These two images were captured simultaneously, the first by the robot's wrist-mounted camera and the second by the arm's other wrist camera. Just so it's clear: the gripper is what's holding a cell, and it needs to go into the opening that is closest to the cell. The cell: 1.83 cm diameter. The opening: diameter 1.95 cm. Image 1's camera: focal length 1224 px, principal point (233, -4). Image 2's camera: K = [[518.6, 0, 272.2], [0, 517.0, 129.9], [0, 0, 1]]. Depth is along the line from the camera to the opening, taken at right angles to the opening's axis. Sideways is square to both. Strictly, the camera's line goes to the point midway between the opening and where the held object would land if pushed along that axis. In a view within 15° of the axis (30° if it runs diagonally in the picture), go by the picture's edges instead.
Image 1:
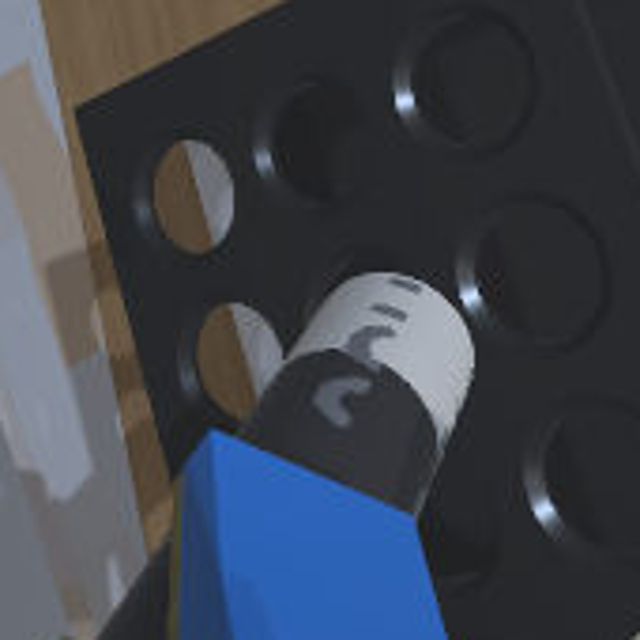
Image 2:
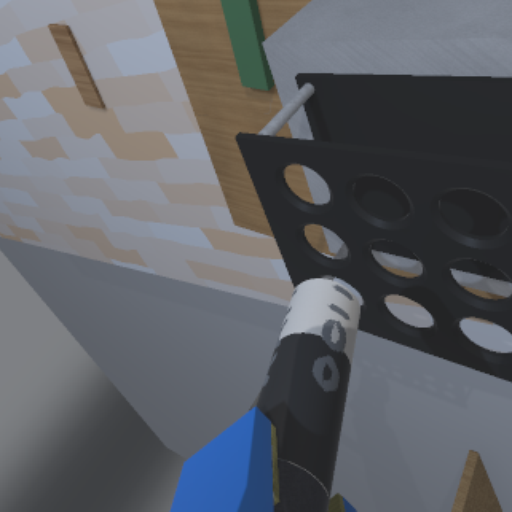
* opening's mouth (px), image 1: (530, 274)
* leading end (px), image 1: (394, 346)
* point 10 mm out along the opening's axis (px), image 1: (500, 284)
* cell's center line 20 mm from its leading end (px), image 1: (343, 442)
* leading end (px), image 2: (325, 304)
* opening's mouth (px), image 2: (378, 202)
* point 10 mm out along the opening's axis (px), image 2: (365, 223)
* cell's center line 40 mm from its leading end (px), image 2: (290, 450)
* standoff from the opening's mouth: 41 mm
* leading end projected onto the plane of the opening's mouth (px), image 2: (385, 202)
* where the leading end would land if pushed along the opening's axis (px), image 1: (542, 291)
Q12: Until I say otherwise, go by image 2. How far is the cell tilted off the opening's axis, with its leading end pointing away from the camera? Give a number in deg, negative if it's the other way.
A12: 17
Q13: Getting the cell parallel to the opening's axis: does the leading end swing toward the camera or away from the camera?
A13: toward
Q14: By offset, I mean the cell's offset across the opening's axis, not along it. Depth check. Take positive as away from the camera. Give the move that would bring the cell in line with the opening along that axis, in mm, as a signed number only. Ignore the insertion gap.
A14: +2
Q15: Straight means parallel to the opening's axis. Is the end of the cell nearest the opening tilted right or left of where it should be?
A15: left
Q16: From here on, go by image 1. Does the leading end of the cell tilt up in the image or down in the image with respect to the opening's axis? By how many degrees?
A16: up, 20°
